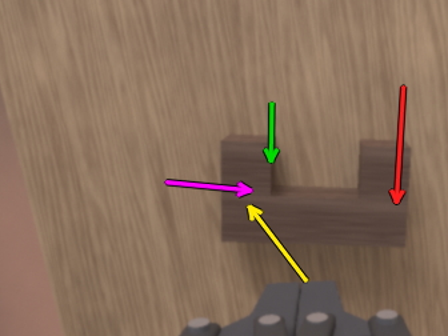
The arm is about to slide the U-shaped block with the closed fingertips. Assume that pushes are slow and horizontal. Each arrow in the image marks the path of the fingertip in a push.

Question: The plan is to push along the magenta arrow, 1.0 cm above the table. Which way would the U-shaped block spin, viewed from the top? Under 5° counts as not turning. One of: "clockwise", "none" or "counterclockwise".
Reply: none
